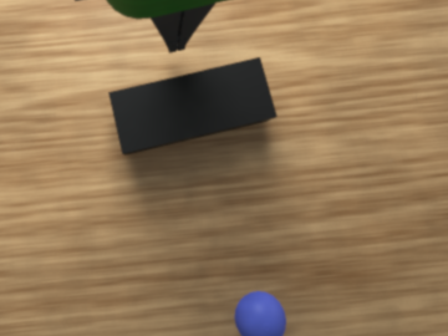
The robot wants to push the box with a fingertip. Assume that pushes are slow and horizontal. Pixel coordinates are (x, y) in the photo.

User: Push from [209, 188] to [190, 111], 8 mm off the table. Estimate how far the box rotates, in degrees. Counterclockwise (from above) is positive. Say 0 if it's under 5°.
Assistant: 0

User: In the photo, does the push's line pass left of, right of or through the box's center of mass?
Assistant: Through it

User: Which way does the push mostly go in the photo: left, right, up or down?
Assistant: up
